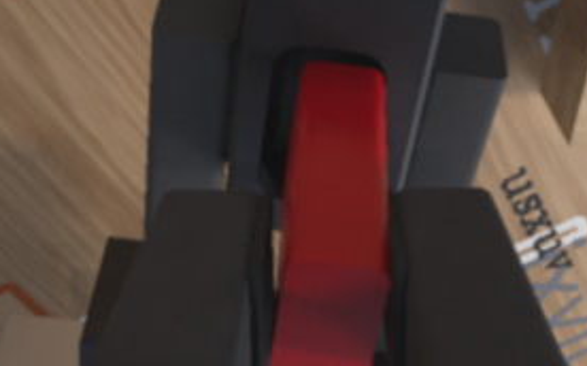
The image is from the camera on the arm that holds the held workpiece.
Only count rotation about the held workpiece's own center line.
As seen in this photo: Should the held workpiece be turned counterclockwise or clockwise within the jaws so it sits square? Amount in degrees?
counterclockwise, 8 deg

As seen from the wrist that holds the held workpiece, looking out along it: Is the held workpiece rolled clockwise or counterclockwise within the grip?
clockwise

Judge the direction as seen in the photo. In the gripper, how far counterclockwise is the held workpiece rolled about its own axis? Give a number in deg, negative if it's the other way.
-8

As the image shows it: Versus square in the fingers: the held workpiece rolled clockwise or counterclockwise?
clockwise
